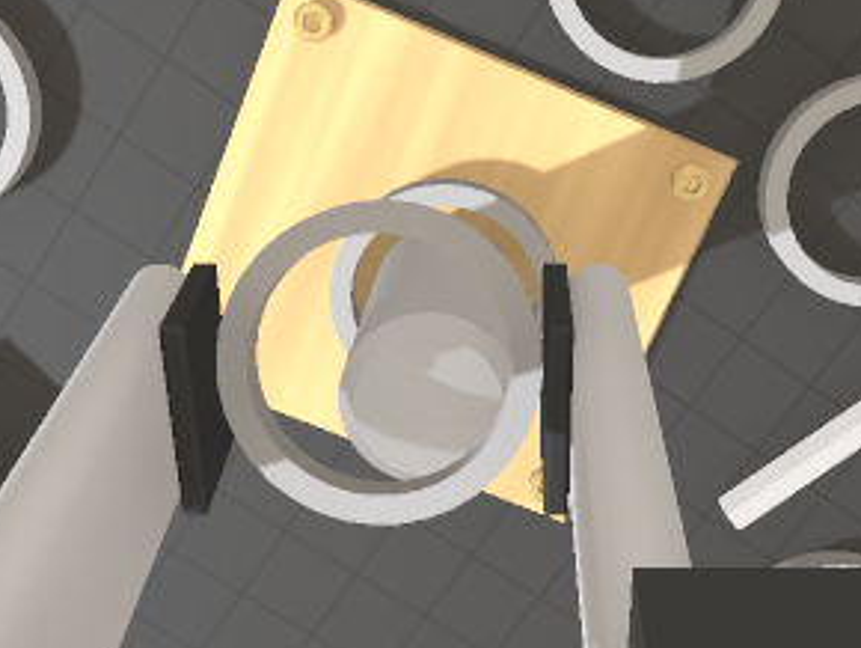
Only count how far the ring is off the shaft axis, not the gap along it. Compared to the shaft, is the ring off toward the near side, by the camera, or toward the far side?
Toward the near side, 6 mm.
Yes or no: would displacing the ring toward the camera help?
No
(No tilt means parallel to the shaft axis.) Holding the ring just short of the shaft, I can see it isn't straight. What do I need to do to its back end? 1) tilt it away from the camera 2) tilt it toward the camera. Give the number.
1
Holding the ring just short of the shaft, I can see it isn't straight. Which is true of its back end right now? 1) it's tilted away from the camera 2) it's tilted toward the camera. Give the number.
2
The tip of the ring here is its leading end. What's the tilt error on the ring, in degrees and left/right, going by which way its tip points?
3° right
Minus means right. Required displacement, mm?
-6 mm
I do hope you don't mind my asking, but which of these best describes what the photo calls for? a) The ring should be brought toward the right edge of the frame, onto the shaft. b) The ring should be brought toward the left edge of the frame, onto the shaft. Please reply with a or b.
a
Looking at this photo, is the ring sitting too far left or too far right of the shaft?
It's sitting too far left.
